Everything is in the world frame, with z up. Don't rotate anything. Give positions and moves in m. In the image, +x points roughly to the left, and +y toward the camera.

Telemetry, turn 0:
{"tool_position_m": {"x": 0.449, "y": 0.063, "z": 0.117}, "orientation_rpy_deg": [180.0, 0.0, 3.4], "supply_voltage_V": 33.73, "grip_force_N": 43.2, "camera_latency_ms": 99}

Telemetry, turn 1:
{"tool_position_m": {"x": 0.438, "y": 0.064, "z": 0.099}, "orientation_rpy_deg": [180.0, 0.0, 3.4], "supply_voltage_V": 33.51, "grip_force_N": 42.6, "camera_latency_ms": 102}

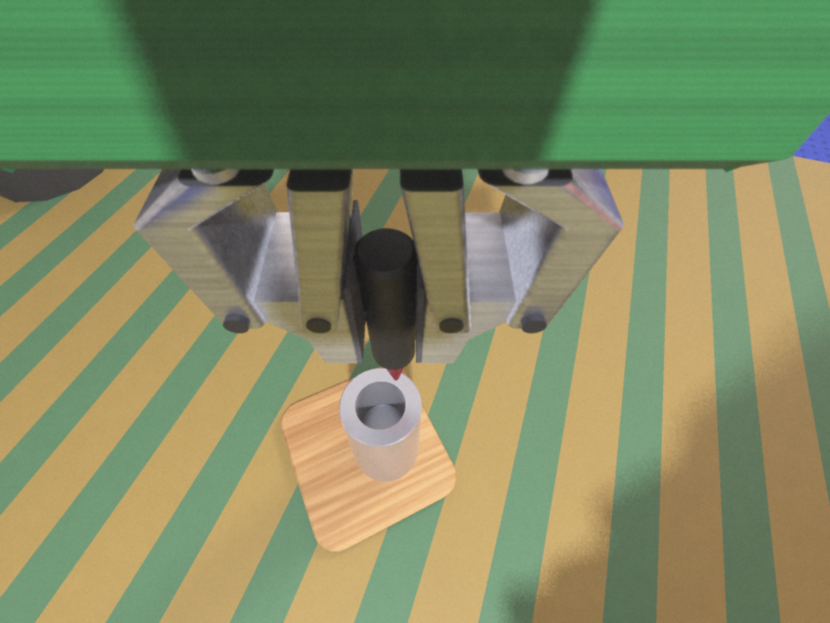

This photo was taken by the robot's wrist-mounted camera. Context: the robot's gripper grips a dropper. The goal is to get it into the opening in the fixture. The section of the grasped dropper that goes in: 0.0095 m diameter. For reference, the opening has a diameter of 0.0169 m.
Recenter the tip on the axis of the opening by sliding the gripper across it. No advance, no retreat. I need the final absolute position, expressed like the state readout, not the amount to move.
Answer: {"x": 0.443, "y": 0.070, "z": 0.099}
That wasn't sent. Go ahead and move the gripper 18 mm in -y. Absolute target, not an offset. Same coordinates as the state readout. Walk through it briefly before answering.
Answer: Now at {"x": 0.438, "y": 0.064, "z": 0.099}
Move by {"x": 0.000, "y": -0.018, "z": 0.000}
x: 0.438 + 0.000 = 0.438
y: 0.064 - 0.018 = 0.046
z: 0.099 + 0.000 = 0.099
Answer: {"x": 0.438, "y": 0.046, "z": 0.099}
